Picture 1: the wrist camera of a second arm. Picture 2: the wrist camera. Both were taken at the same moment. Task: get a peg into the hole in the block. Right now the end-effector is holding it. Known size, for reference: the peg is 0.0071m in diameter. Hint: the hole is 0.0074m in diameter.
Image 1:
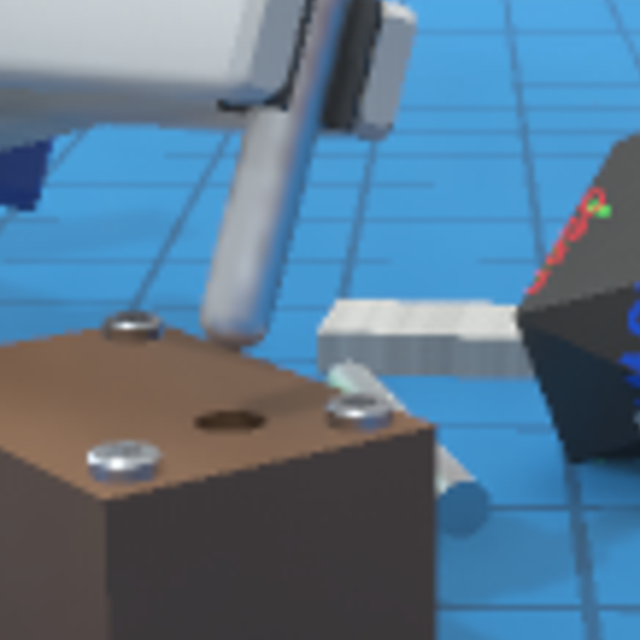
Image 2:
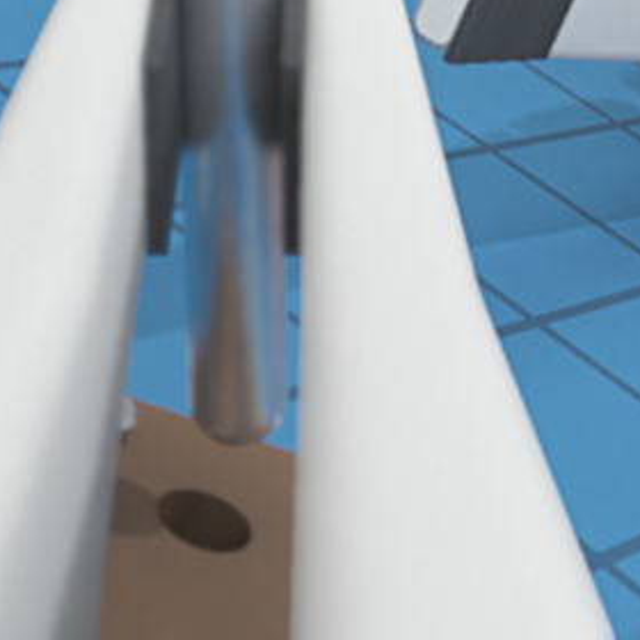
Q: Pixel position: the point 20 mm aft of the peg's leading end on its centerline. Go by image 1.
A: [277, 147]
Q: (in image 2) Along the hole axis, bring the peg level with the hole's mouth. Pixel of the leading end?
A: [205, 521]
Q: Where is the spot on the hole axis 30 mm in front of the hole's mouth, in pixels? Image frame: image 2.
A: [345, 163]
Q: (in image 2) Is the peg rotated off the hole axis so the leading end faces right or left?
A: Right
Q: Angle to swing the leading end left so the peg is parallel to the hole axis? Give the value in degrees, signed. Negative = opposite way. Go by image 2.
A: 19.1
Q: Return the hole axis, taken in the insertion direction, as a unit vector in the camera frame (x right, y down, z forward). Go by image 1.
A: [0.01, 0.96, 0.28]
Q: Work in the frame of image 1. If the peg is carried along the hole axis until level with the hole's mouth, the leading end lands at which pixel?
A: [228, 422]
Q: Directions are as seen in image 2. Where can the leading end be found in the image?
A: [238, 438]
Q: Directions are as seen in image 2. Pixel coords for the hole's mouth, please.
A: [204, 520]
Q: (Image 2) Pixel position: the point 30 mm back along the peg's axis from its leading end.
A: [232, 51]
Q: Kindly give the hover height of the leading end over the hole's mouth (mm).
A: 7.3 mm
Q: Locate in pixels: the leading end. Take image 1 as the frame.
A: [227, 349]
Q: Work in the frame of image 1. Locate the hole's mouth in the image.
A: [230, 422]
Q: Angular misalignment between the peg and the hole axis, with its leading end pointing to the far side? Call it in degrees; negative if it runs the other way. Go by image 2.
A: 4.9
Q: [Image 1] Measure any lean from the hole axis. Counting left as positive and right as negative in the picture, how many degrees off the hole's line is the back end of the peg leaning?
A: -14.8°
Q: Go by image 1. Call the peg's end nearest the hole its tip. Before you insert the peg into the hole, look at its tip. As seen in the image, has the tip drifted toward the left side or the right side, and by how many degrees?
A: The left side, 14.8 degrees
